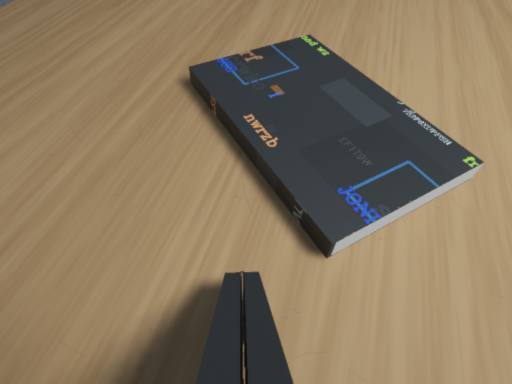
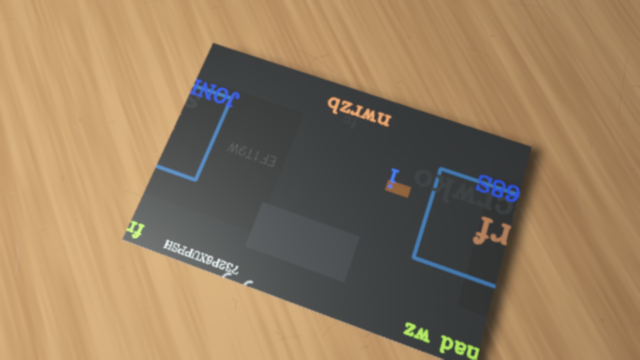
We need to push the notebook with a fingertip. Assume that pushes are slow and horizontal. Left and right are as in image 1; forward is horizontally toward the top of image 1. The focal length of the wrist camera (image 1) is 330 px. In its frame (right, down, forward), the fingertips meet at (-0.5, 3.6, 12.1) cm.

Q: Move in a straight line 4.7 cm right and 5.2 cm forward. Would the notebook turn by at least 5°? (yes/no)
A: yes

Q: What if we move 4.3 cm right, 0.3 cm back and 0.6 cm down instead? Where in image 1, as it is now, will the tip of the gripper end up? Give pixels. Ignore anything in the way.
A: (356, 302)

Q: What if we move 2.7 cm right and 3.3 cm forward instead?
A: (305, 214)

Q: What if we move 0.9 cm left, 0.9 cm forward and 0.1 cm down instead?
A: (219, 267)
